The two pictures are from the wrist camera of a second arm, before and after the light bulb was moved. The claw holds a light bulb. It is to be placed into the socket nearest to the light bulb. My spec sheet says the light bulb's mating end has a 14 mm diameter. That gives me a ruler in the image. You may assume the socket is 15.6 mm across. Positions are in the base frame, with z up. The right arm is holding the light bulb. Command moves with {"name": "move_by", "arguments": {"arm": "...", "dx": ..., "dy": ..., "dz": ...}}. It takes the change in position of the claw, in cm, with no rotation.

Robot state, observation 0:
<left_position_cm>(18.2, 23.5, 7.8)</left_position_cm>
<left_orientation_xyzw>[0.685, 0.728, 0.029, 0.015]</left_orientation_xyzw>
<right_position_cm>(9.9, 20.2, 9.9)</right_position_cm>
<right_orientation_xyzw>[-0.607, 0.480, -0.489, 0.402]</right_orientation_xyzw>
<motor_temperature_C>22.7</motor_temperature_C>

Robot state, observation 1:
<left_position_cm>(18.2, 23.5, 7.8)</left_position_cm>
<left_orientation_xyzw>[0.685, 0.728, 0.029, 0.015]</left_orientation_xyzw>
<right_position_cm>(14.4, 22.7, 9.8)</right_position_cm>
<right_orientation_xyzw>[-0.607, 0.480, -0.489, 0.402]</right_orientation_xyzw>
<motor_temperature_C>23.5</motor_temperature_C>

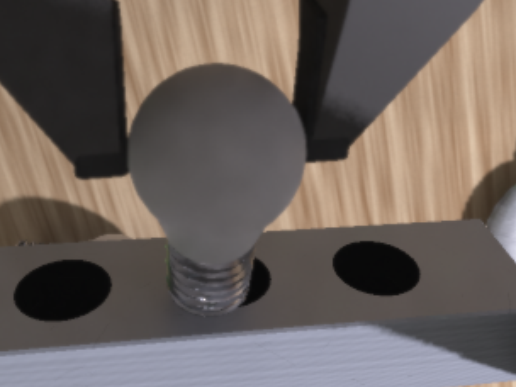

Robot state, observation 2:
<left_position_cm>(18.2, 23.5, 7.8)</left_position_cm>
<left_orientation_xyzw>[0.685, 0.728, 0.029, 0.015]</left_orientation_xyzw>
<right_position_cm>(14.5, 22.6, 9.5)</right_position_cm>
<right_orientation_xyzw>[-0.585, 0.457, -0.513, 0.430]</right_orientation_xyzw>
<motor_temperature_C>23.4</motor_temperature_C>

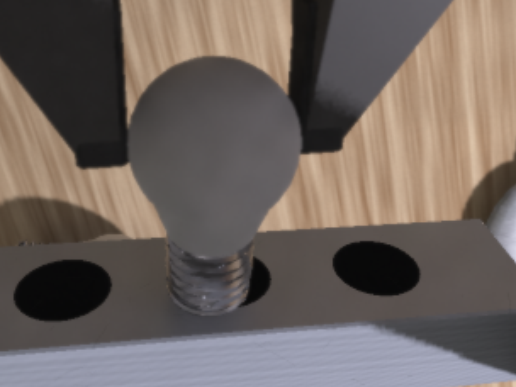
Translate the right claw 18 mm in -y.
{"name": "move_by", "arguments": {"arm": "right", "dx": 0.0, "dy": -1.8, "dz": 0.0}}
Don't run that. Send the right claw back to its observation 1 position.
{"name": "move_by", "arguments": {"arm": "right", "dx": -0.1, "dy": 0.1, "dz": 0.3}}
